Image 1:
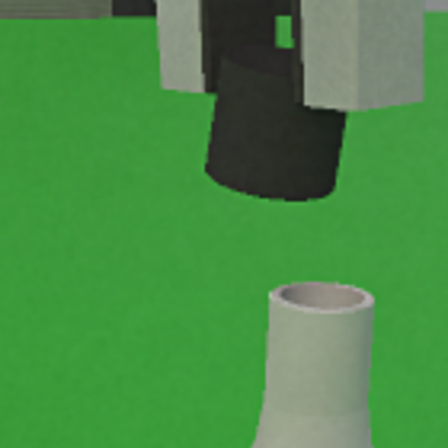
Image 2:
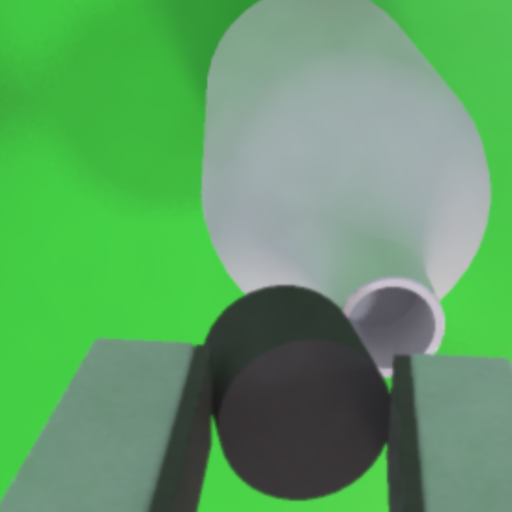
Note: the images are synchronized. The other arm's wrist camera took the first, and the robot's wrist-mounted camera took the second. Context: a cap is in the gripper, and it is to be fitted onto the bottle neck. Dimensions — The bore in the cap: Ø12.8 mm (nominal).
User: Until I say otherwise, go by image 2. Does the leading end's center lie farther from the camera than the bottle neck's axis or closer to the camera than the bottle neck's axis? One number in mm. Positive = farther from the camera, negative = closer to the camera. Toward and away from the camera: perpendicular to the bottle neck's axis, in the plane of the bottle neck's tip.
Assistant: -4
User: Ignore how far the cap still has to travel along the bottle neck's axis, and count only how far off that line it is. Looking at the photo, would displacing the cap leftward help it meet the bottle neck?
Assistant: No
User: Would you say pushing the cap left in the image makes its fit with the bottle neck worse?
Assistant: Yes
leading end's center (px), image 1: (269, 180)
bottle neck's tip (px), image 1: (322, 296)
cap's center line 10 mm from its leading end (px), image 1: (282, 102)
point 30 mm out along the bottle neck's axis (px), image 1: (336, 44)
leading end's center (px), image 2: (279, 358)
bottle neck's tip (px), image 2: (390, 328)
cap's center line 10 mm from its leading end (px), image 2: (297, 398)
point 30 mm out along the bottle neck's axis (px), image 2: (434, 462)
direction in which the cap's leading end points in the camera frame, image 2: [-0.22, -0.32, 0.92]
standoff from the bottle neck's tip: 11 mm
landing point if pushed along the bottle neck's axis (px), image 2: (275, 315)
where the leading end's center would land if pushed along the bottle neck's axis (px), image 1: (264, 268)
